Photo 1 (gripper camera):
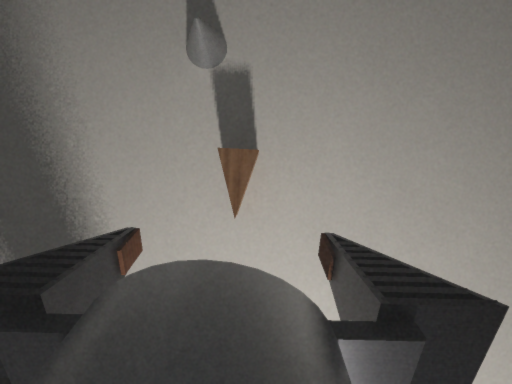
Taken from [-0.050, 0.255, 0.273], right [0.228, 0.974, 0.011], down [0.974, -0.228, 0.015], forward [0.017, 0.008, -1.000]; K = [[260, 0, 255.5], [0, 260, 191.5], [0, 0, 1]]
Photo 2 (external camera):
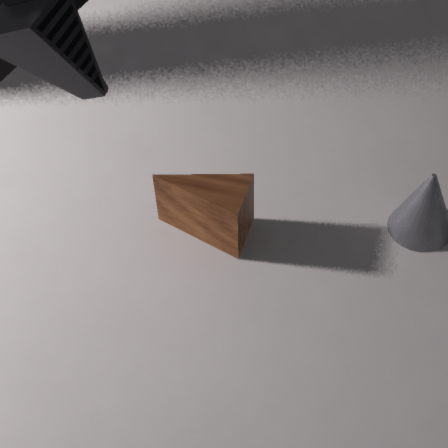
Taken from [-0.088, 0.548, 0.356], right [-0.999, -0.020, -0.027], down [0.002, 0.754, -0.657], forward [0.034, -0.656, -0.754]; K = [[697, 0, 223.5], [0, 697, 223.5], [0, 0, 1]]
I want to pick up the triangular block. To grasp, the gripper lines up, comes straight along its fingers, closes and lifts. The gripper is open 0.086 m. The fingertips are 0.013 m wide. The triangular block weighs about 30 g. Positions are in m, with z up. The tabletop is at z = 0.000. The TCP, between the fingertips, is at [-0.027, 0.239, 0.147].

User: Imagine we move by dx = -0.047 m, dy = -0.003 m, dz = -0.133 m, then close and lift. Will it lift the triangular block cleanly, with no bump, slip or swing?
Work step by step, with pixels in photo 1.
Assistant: Open fingertips: [185, 167] and [272, 170]
Their height above the table: 0.014 m
Way in: clear.
The fingers overlap it by 0.033 m from their tips.
Width at the pads: 0.030 m
Once gripped, the pads press on it about 15° from head-on.
Weight: about 30 g
Center of mass: [238, 173]
The pads can hold that.
Answer: Yes
